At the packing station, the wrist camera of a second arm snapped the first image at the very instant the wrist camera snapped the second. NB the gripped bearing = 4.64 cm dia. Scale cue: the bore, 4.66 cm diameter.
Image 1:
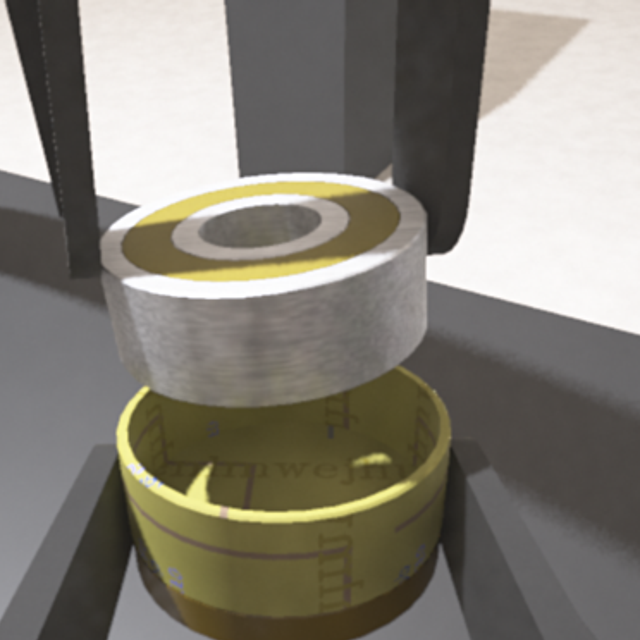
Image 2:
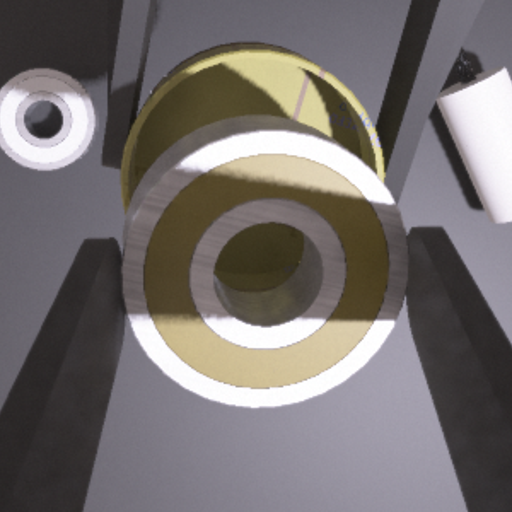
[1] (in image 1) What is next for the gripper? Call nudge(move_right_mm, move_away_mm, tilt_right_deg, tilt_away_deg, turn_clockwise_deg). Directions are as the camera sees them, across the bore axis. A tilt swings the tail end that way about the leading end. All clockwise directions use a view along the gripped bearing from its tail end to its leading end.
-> nudge(1.3, -8.4, 4, 1, 0)
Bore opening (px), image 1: x=283, y=415
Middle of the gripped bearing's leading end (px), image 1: x=271, y=324
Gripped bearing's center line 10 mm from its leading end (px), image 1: x=264, y=262
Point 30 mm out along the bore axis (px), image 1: x=277, y=220
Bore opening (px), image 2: x=253, y=184
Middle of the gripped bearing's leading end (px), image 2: x=255, y=246
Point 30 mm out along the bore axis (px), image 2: x=265, y=230
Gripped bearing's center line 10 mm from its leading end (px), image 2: x=263, y=264
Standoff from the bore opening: 11 mm
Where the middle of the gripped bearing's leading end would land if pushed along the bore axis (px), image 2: x=251, y=228
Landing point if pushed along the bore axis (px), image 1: x=274, y=388
